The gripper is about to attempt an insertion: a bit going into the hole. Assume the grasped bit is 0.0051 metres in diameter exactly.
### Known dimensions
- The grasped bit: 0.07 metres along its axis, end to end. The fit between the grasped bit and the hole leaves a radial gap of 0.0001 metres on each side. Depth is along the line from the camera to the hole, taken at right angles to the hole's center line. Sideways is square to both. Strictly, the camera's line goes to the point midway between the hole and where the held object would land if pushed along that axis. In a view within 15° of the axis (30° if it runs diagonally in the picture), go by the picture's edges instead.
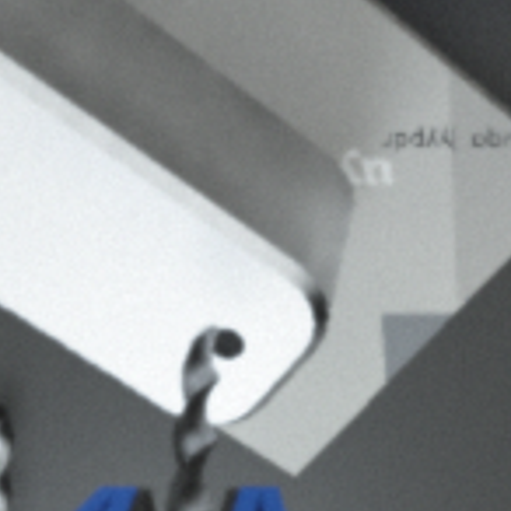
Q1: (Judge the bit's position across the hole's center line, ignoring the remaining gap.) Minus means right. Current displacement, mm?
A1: 2.9 mm

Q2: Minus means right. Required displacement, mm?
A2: -2.9 mm

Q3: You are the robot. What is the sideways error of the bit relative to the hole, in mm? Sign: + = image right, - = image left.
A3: -2.9 mm

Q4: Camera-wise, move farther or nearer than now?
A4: Farther

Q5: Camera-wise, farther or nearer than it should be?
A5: Nearer

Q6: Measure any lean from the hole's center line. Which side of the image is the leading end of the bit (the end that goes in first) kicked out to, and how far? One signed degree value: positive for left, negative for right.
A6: 8°

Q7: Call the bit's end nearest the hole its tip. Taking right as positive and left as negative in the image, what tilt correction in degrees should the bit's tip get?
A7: 8°

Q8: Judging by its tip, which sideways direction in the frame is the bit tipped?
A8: Left
